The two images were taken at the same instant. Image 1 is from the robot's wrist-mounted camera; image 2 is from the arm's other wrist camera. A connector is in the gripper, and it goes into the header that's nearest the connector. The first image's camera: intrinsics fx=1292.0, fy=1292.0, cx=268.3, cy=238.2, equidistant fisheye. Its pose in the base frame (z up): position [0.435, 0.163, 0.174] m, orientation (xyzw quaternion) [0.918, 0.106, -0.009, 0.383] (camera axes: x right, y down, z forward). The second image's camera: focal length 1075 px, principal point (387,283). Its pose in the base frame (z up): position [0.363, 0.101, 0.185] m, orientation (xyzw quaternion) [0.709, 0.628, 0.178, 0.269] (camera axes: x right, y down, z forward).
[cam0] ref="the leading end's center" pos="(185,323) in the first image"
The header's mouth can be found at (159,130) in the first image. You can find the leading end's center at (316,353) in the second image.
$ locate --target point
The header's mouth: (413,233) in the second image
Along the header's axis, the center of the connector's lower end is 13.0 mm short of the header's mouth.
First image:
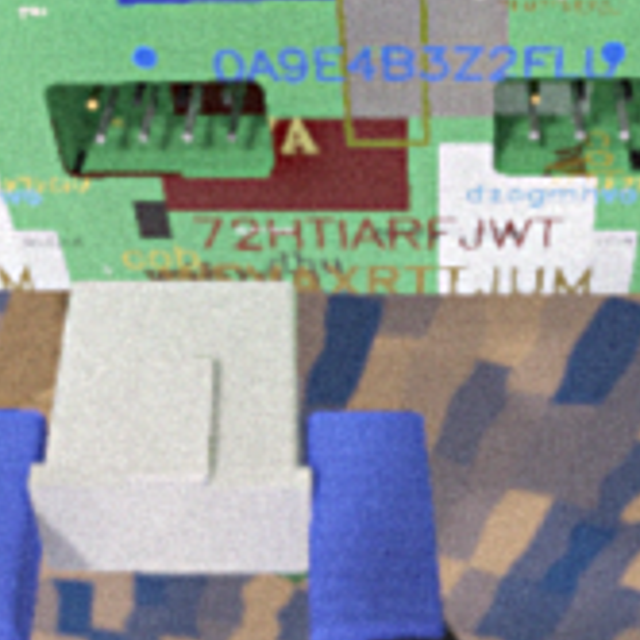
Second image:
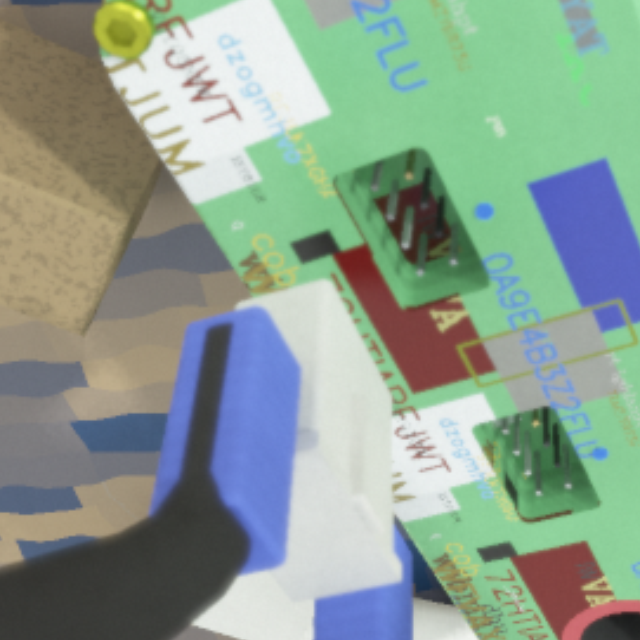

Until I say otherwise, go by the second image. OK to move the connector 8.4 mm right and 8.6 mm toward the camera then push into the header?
No. Swing the connector's rear end 5 degrees left and 3 degrees toward the camera, pivoting on its leading end. Turn it 5 degrees counterclockwise, as seen from its rear end. Then make that move, and guide it straight in.
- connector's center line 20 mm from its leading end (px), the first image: (174,500)
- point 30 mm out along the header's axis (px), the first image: (97,386)
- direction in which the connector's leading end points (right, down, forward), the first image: [0.00, -0.66, 0.75]
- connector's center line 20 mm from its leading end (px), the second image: (306,504)
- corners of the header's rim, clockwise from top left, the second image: (328,178), (424,143), (494,286), (404,313)
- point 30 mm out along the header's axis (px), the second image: (391,420)
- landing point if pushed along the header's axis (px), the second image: (332,281)
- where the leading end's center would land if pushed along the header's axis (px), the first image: (204,223)
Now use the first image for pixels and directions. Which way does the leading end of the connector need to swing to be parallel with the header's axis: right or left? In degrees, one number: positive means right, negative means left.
5
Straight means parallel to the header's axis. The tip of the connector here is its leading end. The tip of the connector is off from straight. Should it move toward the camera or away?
toward
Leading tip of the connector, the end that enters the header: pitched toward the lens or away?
Away
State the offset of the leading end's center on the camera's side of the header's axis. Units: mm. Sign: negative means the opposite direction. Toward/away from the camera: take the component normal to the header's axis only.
-10.5
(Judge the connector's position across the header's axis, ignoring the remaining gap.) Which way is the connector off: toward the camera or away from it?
Away from the camera, 10.5 mm.
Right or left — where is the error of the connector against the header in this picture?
Right
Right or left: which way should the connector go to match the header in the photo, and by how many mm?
Left, 6.0 mm
